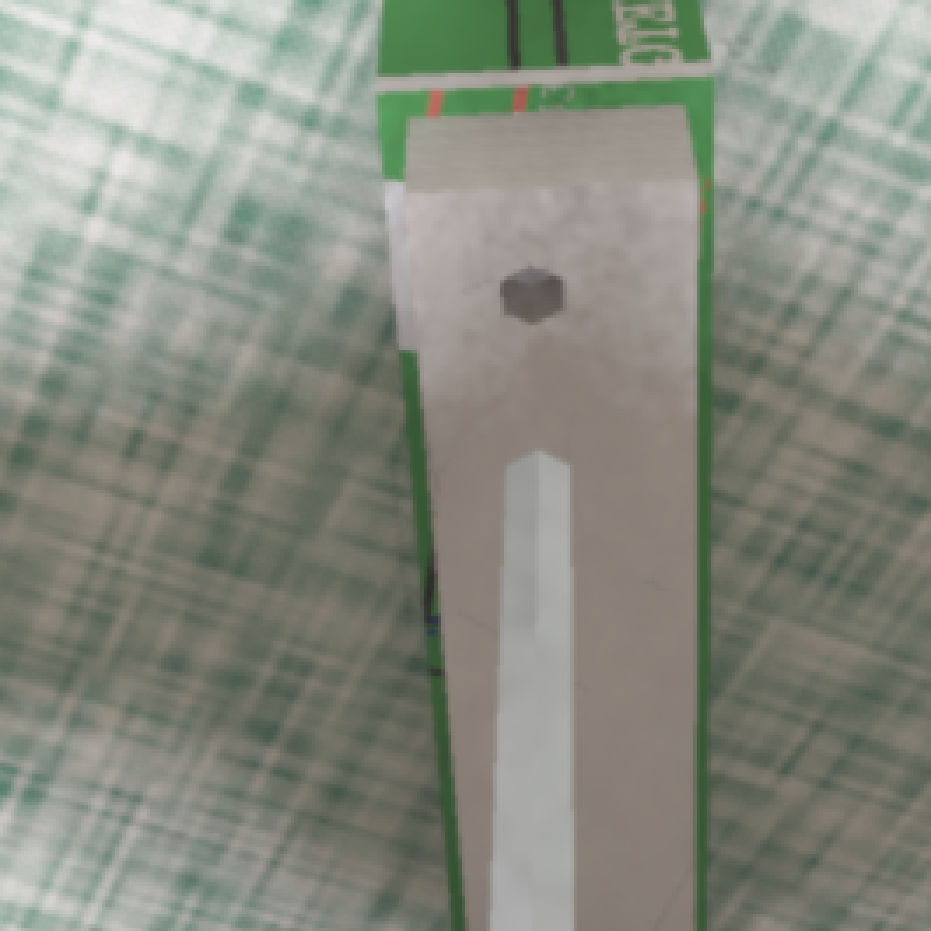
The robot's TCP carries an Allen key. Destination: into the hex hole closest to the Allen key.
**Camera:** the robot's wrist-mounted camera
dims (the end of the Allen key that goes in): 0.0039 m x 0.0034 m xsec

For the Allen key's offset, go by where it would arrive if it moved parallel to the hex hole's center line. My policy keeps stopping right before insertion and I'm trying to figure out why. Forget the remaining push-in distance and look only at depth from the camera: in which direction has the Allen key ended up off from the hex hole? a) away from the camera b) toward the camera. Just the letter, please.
b
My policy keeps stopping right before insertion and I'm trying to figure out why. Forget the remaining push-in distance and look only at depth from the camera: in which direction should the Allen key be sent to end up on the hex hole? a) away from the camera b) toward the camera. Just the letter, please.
a
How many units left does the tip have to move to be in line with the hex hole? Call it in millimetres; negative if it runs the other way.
0
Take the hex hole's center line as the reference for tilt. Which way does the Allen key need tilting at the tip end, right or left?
Left
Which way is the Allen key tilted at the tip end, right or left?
Right
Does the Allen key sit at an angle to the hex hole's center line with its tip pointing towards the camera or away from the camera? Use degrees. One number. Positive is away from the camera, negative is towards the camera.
1
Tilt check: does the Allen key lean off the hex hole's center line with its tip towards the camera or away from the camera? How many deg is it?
away, 1°
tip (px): (538, 478)
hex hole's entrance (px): (532, 297)
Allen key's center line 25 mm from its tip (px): (533, 825)
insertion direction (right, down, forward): [-0.02, -0.56, 0.83]
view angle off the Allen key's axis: 36°
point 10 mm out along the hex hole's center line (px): (536, 392)
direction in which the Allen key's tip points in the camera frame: [0.02, -0.54, 0.84]
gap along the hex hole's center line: 20 mm
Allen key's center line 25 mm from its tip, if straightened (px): (554, 835)
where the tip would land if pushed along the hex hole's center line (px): (529, 274)
